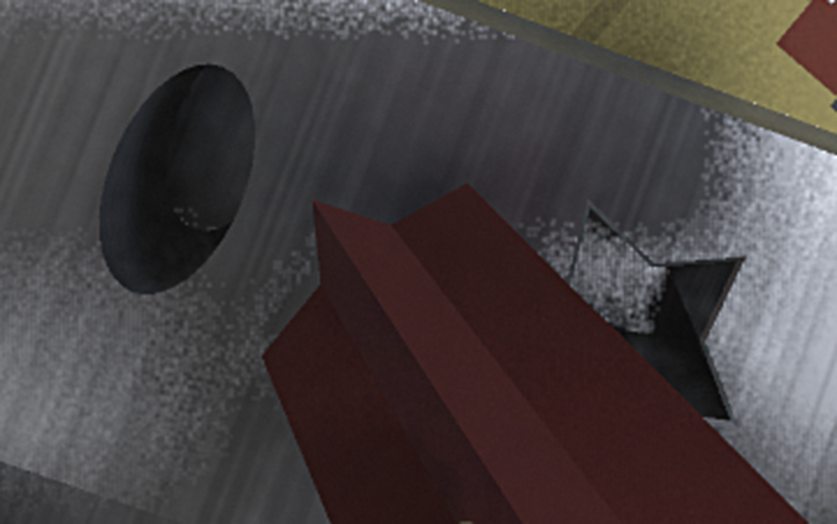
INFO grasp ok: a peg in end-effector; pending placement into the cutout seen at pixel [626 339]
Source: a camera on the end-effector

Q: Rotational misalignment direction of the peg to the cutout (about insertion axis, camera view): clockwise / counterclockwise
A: counterclockwise
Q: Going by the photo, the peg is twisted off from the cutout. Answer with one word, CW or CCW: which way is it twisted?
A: CCW
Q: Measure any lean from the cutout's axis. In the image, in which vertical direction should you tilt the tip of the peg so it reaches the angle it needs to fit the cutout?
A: Down
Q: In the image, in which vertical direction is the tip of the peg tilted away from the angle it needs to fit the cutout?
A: Up
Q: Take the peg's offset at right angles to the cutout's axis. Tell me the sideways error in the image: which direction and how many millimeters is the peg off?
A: Left, 18.9 mm
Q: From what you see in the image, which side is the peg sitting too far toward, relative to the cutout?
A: The left
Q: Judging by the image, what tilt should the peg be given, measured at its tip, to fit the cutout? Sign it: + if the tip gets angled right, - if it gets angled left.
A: 18°
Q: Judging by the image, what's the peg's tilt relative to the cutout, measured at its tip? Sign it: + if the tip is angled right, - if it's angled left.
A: -18°
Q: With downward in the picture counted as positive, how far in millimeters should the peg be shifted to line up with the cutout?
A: +7.2 mm
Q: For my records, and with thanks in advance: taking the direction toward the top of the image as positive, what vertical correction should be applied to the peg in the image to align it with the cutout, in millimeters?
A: -7.2 mm
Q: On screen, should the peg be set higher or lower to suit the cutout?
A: lower
